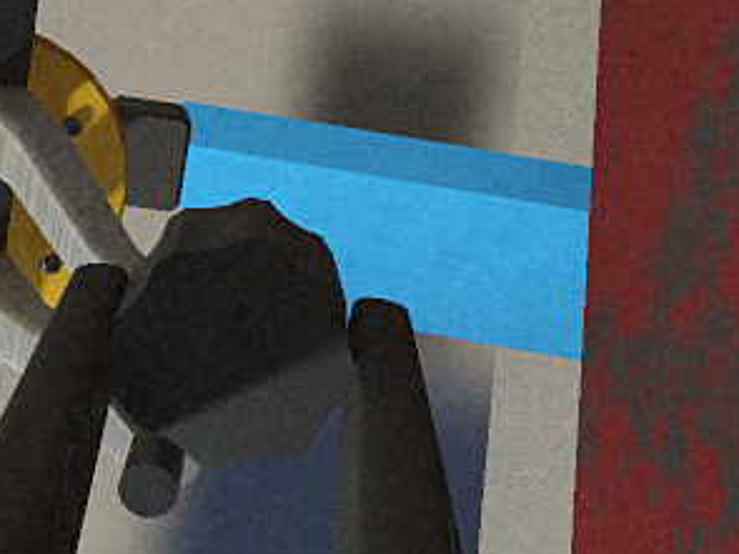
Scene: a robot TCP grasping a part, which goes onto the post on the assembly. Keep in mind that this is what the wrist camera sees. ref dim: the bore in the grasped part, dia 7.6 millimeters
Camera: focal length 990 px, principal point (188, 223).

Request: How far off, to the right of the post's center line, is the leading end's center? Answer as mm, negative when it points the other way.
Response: 5.8
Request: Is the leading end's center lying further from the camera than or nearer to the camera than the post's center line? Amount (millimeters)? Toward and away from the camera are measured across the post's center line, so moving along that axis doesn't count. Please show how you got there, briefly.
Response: Leading end at (236, 298), post at (147, 491)
Gap along the axis ≈ 0.8 mm
Pushed straight on, it lands at (236, 296)
Its miss has a component of 208.3 px nearer to the camera
Scale that way ≈ 7.83 px/mm
Offset = 208.3 / 7.83 = 26.6 mm
=> 26.6 mm nearer
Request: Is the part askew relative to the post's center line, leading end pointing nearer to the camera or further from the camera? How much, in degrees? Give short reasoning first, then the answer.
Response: Leading end at (236, 298)
10 mm back along its center line: (234, 331)
If it were straight, that would be at (232, 331)
The difference has a component of 0.7 px nearer to the camera
At about 9.11 px/mm, that's 0.7 / 9.11 = 0.1 mm
Its back end leans asin(0.1 / 10) = 1° that way, so its leading end points further from the camera
=> 1° further
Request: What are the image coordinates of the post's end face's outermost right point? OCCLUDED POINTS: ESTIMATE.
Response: (177, 497)
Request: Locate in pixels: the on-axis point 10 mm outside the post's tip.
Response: (136, 538)
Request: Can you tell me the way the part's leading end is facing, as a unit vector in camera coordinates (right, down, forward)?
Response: [0.06, -0.26, 0.96]
